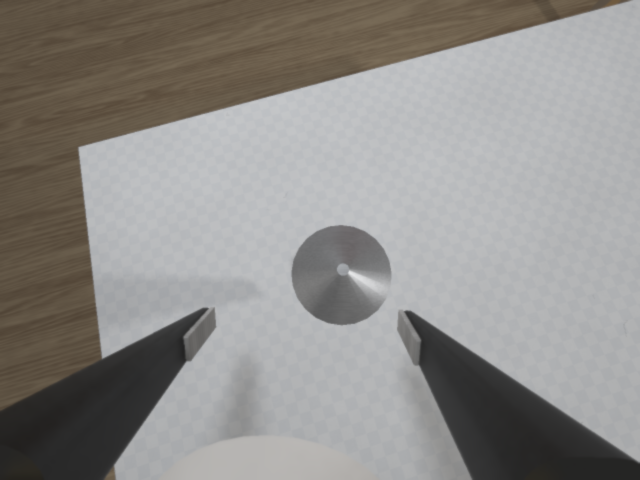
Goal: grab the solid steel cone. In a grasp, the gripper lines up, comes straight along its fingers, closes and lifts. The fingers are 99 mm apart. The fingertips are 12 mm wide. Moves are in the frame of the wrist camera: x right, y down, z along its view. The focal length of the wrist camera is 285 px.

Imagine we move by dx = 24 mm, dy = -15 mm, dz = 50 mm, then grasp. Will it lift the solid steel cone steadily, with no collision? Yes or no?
No

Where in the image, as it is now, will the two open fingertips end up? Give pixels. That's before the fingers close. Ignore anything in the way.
(274, 276) and (411, 278)

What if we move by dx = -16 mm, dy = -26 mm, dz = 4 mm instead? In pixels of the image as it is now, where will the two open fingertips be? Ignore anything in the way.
(189, 269) and (365, 271)

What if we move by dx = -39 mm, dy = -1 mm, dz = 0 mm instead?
(145, 315) and (326, 318)

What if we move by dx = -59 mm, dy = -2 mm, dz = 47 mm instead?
(157, 296) and (296, 298)

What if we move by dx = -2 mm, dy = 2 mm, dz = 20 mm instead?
(224, 311) and (384, 313)
